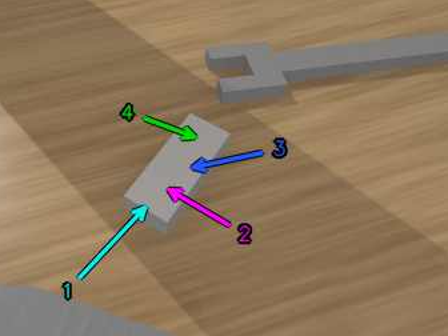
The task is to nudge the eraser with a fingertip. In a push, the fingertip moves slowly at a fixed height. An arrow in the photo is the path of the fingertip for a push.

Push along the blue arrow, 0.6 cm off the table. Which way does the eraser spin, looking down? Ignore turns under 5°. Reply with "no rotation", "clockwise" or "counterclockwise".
counterclockwise
